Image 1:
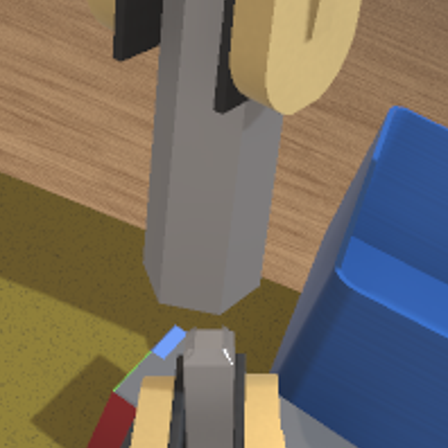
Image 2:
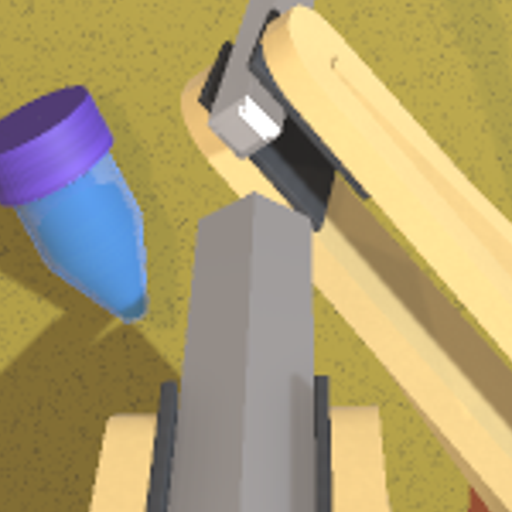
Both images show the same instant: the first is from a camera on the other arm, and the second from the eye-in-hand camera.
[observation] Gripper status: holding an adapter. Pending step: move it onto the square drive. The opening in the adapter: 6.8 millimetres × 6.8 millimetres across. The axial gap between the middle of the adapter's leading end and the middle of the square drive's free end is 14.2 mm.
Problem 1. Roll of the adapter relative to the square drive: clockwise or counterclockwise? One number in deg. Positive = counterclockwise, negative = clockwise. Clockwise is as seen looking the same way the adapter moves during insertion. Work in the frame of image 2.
-10

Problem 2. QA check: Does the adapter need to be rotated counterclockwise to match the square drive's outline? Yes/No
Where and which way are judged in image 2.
Yes

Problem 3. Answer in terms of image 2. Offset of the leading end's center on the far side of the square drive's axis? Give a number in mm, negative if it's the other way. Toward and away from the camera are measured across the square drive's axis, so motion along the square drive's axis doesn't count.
4

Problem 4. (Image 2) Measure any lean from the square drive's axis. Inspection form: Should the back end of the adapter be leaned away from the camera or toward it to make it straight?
The back end should be leaned 4° away from the camera.

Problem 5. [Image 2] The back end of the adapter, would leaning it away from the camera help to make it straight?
Yes

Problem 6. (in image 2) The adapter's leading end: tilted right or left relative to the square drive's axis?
Left

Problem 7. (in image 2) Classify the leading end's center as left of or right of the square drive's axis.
Right

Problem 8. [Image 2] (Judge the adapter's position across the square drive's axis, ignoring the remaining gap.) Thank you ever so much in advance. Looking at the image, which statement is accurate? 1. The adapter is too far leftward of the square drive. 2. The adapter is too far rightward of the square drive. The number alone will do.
2
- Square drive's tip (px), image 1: (208, 339)
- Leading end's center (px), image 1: (200, 276)
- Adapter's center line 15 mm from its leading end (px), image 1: (212, 168)
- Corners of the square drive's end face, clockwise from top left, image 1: (189, 326), (229, 325), (228, 352), (187, 353)
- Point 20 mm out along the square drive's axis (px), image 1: (203, 204)
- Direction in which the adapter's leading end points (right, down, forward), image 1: [-0.12, 0.90, 0.42]
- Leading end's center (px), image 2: (255, 245)
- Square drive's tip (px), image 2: (241, 135)
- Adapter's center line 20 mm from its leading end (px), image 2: (250, 366)
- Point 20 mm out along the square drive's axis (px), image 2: (210, 238)
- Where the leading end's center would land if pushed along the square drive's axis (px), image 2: (273, 172)
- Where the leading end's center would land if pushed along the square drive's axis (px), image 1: (204, 372)
